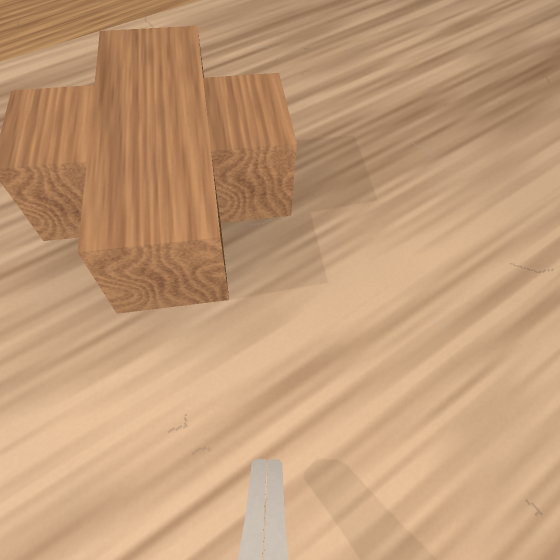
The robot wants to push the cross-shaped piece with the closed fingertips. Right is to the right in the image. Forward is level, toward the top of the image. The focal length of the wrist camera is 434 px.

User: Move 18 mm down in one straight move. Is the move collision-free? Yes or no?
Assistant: No
